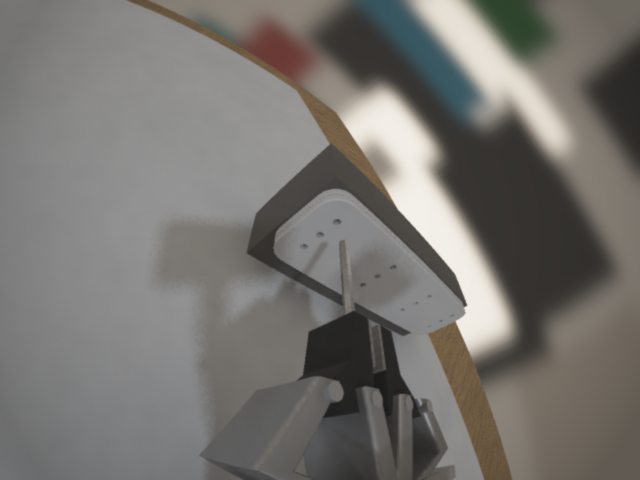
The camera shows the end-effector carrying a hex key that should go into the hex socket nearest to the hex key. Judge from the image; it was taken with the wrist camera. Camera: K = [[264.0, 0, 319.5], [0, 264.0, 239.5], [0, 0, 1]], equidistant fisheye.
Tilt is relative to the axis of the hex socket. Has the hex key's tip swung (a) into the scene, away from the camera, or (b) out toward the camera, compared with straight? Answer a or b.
a

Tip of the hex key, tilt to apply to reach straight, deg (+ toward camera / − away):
1.6°

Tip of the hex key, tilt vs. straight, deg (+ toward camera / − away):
-1.6°

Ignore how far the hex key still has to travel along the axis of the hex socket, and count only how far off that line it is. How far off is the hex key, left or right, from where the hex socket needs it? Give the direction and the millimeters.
1.9 mm right

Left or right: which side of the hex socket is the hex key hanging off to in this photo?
right

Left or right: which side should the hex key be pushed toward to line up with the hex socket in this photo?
left

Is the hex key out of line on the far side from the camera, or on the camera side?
On the camera side, 3.0 mm.
